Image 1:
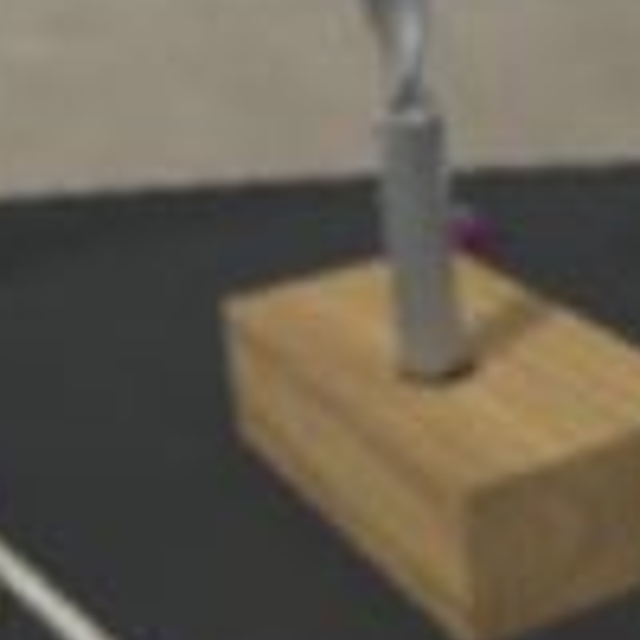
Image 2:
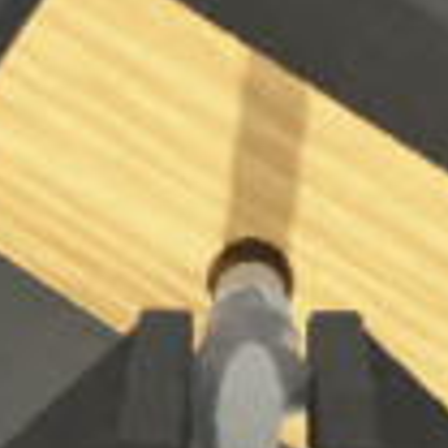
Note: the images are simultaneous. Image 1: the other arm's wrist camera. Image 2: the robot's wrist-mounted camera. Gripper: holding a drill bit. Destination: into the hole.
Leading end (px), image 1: (431, 366)
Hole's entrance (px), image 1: (438, 369)
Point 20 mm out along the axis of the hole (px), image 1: (431, 277)
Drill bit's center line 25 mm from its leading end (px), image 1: (420, 248)
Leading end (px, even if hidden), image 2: (250, 296)
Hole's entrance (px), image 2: (250, 282)
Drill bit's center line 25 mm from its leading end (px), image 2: (250, 310)
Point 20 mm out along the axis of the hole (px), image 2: (252, 290)
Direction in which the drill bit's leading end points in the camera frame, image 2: [0.03, 0.13, 0.99]
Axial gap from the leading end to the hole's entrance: 1.8 mm
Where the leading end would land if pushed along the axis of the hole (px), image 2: (250, 296)
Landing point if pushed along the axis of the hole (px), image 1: (431, 374)
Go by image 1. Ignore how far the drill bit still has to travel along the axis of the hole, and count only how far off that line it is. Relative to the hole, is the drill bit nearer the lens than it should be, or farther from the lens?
Nearer
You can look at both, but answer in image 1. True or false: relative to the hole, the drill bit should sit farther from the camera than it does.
True
